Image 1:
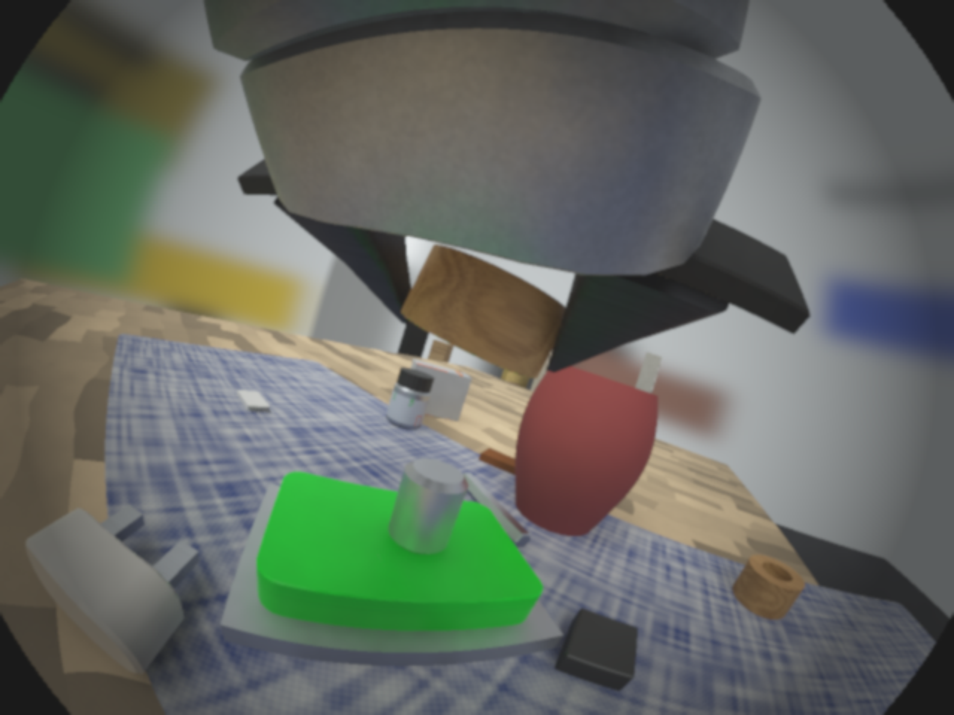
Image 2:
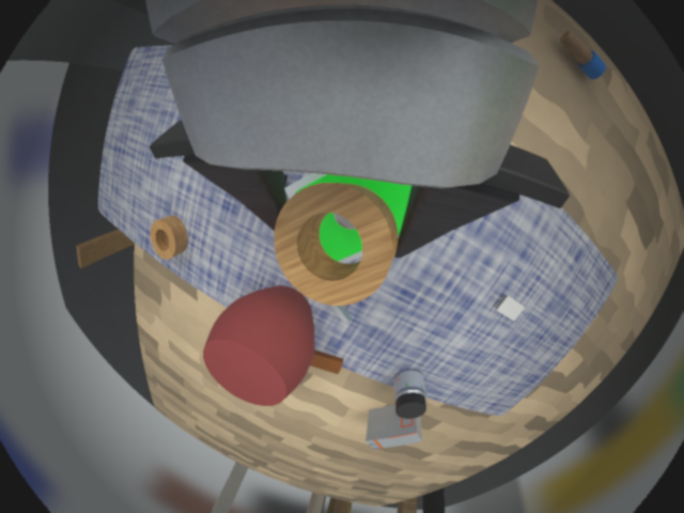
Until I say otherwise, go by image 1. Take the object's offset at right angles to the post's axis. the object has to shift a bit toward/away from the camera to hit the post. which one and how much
toward, 3.4 mm
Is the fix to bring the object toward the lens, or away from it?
Toward the lens, 3.4 mm.
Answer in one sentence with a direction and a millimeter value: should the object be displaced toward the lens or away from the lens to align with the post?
It should be displaced 3.4 mm toward the lens.
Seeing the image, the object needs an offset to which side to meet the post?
The right
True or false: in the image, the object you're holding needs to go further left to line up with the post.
False
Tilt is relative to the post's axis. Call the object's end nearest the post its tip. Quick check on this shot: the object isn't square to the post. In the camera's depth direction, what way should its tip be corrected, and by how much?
Toward the camera, 4°
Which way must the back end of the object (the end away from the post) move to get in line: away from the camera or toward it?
Away from the camera
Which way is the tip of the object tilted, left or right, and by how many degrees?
Left, 8 degrees
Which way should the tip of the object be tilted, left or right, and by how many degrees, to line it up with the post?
Right, 8 degrees
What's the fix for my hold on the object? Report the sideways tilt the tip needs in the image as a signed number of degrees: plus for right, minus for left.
8°
